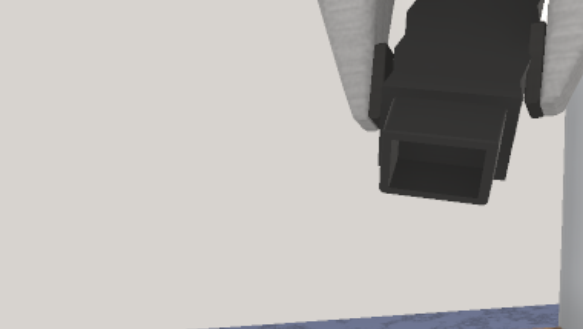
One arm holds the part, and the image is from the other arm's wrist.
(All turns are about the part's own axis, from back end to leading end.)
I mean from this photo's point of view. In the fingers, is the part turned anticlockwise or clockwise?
Clockwise
